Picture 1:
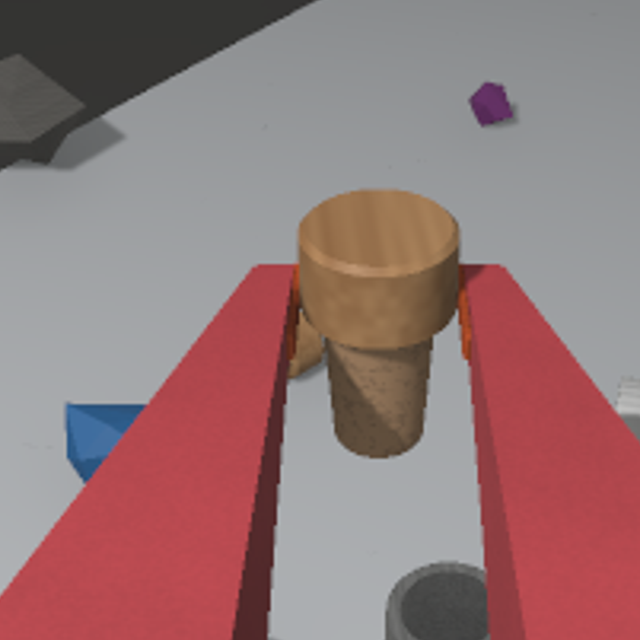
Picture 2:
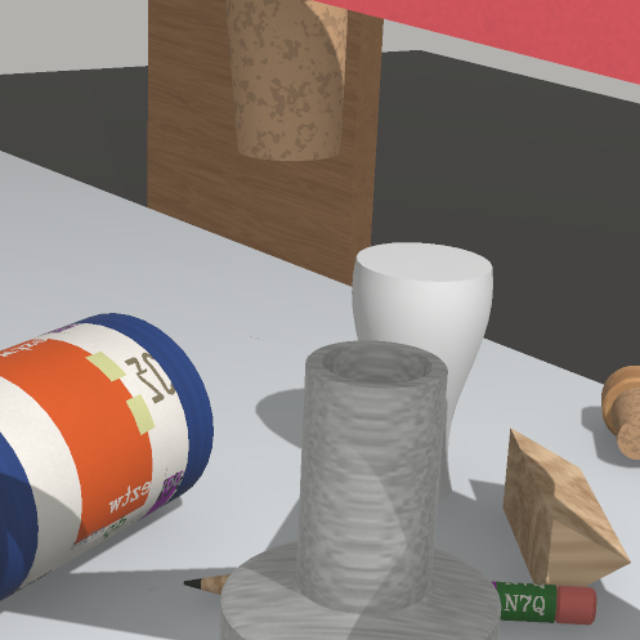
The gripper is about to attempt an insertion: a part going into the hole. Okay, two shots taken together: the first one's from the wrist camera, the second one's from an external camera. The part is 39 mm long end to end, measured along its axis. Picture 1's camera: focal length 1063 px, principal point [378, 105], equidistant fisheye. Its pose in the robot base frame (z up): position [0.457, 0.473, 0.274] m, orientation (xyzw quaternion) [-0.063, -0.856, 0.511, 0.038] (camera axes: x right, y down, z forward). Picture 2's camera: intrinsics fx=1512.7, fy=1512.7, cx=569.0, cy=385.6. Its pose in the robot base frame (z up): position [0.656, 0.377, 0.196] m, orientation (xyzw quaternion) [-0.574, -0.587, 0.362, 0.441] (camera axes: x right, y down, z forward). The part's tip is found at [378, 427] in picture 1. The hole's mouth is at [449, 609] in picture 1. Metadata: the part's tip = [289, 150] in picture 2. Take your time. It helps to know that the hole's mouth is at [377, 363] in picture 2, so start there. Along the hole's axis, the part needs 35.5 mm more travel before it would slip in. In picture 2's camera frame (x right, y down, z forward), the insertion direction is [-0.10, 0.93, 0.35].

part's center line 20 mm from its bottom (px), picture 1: [378, 331]
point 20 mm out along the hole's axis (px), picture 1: [455, 542]
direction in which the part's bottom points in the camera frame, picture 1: [0.00, 0.91, 0.42]
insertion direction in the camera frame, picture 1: [0.00, 0.88, 0.47]
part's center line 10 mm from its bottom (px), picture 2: [288, 80]
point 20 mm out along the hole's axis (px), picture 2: [384, 242]
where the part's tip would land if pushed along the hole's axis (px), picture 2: [281, 380]
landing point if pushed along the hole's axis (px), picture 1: [378, 558]
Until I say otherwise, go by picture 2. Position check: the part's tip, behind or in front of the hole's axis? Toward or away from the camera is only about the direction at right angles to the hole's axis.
in front
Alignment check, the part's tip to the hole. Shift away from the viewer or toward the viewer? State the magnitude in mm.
9.5 mm away
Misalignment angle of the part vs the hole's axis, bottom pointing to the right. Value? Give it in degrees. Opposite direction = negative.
+3
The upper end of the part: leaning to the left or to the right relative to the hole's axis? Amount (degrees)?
3° left
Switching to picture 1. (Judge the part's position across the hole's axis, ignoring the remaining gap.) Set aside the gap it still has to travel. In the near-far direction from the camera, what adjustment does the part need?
Move it nearer the camera.
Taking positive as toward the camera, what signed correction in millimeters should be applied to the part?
+11.4 mm
